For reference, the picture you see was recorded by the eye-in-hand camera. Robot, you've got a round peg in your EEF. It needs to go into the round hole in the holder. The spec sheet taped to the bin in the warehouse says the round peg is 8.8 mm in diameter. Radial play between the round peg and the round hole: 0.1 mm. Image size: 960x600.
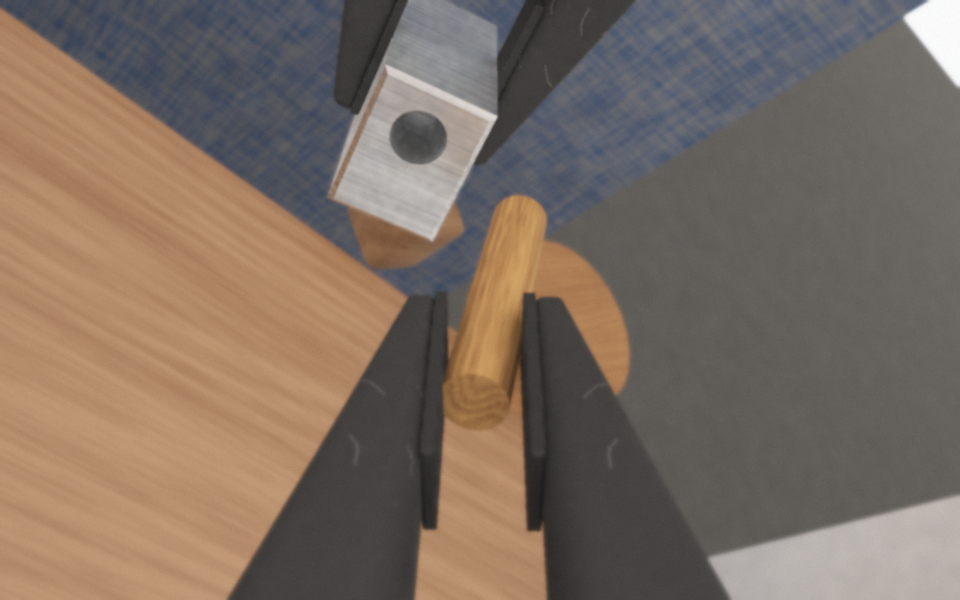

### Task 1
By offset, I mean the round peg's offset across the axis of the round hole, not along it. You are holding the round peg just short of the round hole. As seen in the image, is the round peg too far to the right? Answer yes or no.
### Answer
Yes
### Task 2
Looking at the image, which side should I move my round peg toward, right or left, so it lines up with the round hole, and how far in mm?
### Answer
Left, 17 mm
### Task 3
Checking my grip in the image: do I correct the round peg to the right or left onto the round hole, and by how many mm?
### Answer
Left, 17 mm
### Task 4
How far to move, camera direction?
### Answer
13 mm toward the camera.
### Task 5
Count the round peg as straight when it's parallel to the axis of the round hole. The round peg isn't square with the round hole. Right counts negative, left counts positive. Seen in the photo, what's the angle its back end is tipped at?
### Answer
8°
